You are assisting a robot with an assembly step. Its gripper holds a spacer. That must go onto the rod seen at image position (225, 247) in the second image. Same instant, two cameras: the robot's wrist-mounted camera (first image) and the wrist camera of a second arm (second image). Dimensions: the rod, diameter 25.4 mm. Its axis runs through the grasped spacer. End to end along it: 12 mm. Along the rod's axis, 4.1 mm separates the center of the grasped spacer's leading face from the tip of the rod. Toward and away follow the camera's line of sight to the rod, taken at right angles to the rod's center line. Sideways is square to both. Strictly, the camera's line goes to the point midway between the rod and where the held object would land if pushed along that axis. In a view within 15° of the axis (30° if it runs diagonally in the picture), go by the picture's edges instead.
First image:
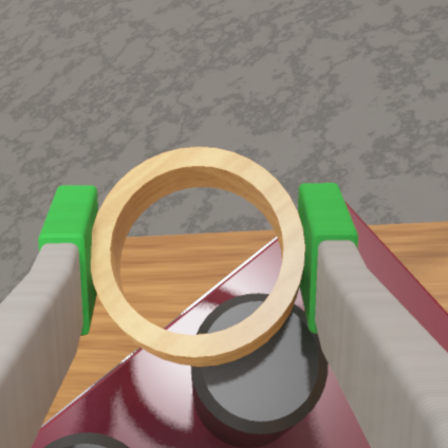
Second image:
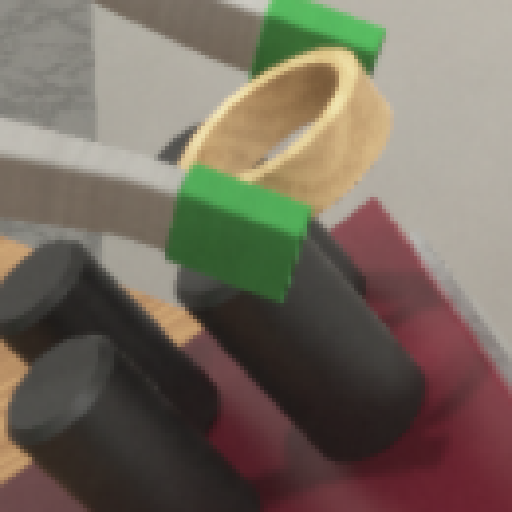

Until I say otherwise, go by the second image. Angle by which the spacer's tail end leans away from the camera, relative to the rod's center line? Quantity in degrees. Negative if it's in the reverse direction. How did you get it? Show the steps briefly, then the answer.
Leading end at (302, 168)
10 mm back along its center line: (270, 126)
If it were straight, that would be at (269, 129)
The difference has a component of 1.3 px away from the camera
At about 2.57 px/mm, that's 1.3 / 2.57 = 0.5 mm
Its tail end leans asin(0.5 / 10) = 3° that way, so its leading end points toward the camera
So: 3
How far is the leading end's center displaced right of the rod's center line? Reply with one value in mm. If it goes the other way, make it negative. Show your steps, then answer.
Leading end at (302, 168), rod at (225, 247)
Gap along the axis ≈ 4.1 mm
Pushed straight on, it lands at (315, 184)
Its miss has a component of 109.8 px right
Scale that way ≈ 5.66 px/mm
Offset = 109.8 / 5.66 = 19.4 mm
So: 19.4
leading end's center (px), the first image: (200, 263)
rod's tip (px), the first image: (259, 359)
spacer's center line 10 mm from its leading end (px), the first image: (196, 249)
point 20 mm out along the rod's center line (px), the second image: (156, 171)
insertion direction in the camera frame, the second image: [0.57, 0.66, 0.49]
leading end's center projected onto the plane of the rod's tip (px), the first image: (200, 269)
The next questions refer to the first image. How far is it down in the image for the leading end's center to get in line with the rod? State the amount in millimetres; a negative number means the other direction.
16.7
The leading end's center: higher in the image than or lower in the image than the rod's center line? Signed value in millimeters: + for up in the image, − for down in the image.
16.7
